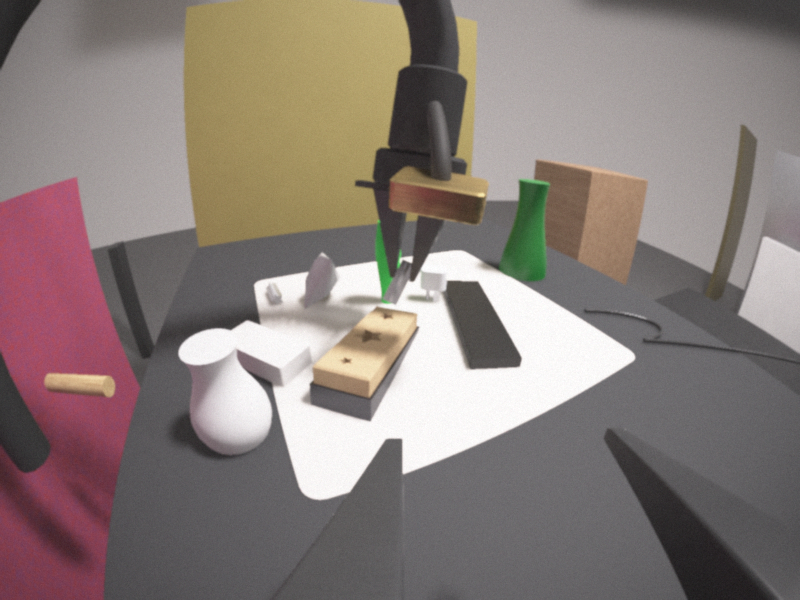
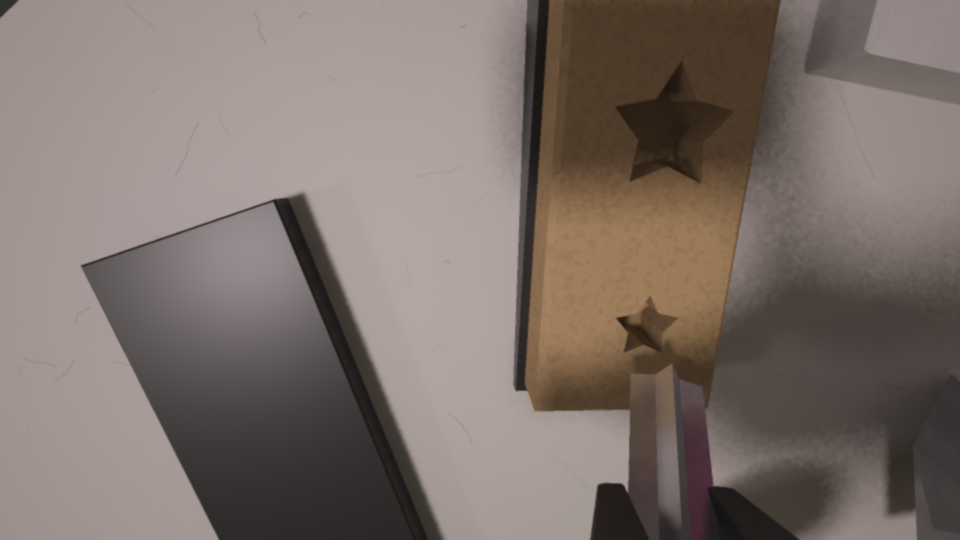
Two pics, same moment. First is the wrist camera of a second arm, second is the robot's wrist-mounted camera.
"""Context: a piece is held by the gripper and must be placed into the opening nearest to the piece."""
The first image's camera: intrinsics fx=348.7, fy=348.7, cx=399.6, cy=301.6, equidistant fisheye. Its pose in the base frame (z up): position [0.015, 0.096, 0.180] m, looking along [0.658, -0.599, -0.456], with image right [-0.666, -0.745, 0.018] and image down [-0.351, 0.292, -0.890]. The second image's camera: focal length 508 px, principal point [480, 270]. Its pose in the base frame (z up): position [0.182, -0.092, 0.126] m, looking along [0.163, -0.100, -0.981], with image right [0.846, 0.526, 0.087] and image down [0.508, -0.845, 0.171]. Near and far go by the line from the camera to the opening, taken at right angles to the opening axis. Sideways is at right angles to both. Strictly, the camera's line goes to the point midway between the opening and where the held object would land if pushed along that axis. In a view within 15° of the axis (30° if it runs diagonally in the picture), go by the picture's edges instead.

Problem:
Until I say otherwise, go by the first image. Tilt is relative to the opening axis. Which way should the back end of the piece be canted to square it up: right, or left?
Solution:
It should be canted left.

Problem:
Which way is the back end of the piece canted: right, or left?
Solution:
It's canted right.

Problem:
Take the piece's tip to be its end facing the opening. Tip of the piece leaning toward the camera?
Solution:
Yes

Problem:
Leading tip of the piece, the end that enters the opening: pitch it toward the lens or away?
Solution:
Away

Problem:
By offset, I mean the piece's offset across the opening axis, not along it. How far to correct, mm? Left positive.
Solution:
2 mm

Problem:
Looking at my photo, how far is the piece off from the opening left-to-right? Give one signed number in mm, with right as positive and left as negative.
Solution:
+2 mm

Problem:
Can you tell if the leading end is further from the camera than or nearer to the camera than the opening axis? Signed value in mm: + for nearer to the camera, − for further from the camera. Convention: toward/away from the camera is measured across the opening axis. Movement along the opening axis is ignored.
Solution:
-9

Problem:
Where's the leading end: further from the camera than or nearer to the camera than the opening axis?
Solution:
further
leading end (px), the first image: [389, 302]
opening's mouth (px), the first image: [386, 316]
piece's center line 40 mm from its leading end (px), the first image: [407, 266]
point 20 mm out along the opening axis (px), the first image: [387, 297]
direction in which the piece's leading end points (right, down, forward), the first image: [-0.45, 0.89, 0.05]
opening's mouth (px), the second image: [645, 327]
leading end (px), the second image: [663, 387]
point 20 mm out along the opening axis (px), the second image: [684, 365]
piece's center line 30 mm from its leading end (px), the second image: [668, 516]
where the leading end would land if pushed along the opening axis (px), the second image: [643, 364]
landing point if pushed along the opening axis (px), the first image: [389, 313]
